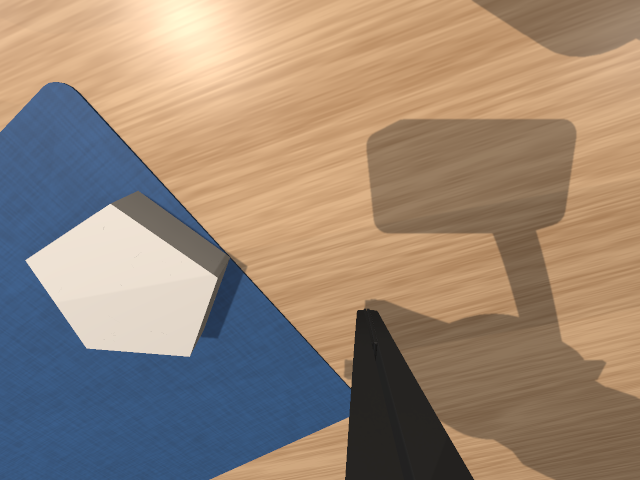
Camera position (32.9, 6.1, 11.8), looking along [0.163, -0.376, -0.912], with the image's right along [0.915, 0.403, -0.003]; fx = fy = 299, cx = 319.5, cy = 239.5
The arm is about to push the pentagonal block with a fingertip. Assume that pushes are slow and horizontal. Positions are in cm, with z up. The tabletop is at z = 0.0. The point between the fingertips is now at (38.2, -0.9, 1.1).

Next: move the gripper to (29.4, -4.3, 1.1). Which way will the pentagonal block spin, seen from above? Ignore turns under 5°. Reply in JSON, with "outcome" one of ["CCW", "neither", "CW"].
{"outcome": "CW"}
